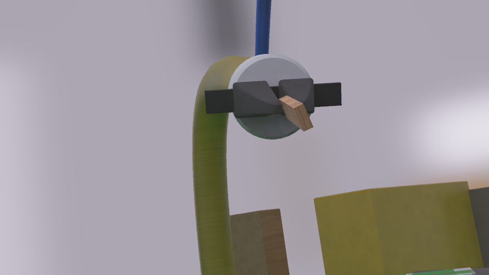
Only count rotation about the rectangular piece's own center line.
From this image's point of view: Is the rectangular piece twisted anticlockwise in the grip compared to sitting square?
yes

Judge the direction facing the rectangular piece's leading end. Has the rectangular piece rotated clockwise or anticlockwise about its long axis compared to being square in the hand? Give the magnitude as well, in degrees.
21.4° anticlockwise

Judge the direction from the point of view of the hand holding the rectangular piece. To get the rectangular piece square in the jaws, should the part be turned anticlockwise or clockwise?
anticlockwise
